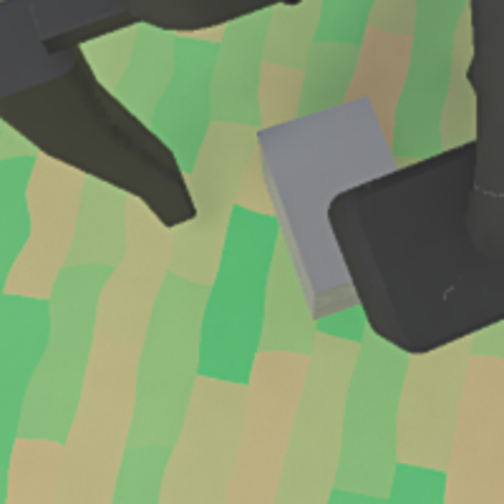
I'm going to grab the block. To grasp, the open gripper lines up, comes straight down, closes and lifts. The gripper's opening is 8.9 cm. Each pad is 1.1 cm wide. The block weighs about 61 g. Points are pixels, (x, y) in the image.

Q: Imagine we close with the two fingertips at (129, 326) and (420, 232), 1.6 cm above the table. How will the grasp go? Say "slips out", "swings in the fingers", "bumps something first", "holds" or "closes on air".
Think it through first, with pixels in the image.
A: Way in: clear.
The fingers overlap it by 2.6 cm from their tips.
Width at the pads: 3.5 cm
Once gripped, the pads press on it about 10° from head-on.
Weight: about 61 g
Center of mass: (339, 212), 1.2 cm horizontally from the middle of where it's gripped
The pads can hold that.
Answer: holds
